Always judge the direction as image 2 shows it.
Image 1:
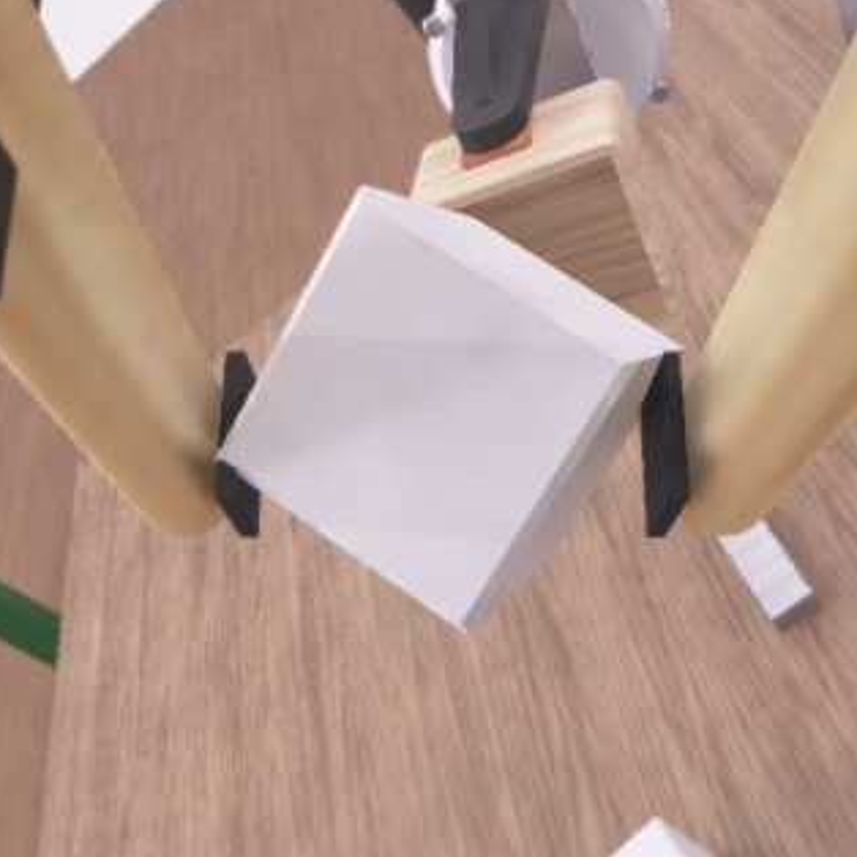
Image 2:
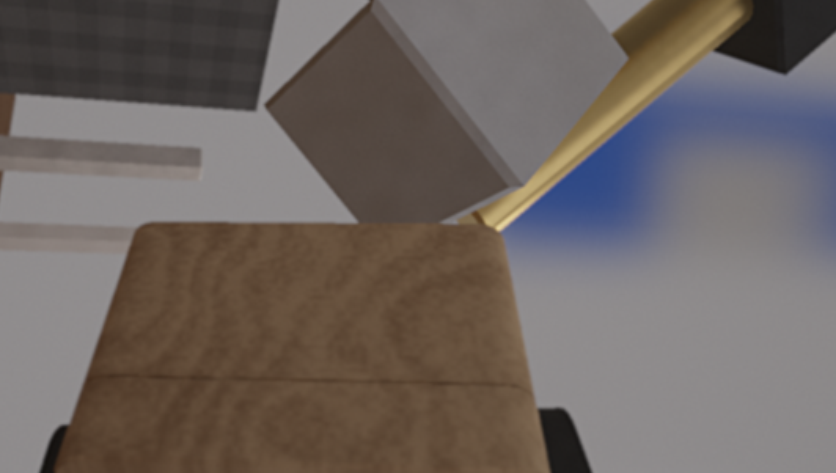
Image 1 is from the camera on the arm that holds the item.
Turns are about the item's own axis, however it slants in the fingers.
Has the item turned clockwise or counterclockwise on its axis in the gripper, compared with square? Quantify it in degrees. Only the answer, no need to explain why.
counterclockwise, 31°
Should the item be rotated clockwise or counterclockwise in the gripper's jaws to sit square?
clockwise
